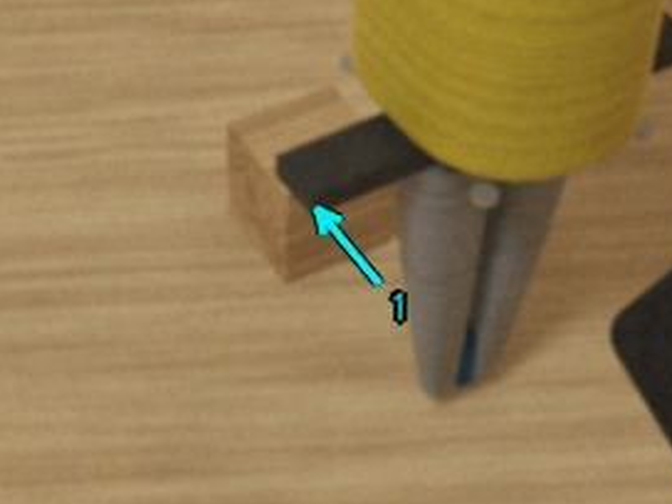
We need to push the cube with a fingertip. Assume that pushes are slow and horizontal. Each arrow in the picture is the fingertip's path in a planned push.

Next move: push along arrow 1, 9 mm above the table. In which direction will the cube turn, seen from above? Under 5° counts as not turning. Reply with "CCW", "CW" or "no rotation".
no rotation
